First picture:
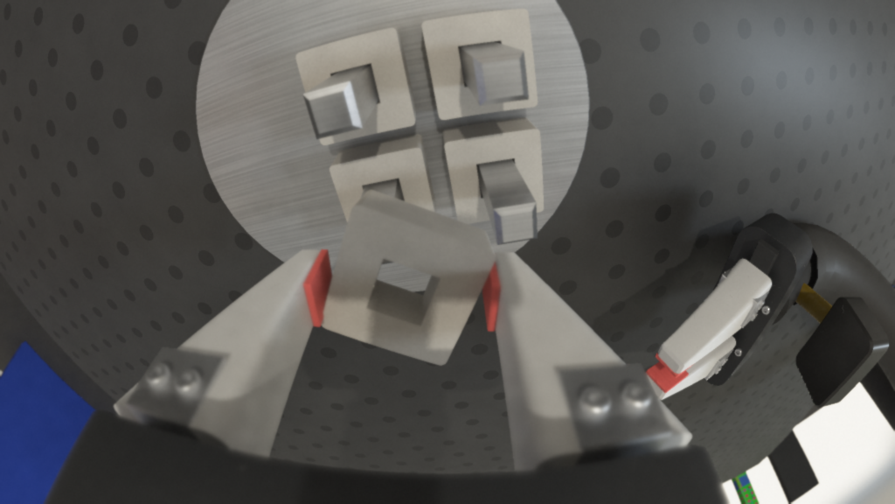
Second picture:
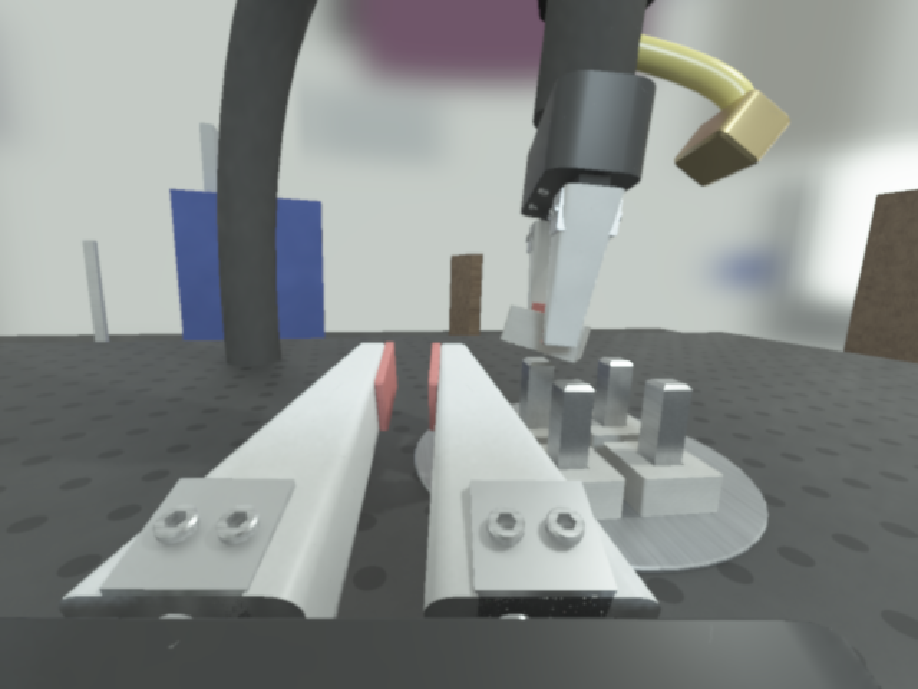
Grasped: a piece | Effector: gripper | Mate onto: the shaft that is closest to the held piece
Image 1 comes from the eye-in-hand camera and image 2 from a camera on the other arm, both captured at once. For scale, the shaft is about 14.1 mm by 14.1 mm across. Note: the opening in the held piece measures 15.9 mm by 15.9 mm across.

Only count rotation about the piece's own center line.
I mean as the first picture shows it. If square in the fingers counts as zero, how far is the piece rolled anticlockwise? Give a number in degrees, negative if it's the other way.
-20

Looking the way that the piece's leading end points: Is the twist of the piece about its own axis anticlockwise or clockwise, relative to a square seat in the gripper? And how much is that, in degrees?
20° clockwise
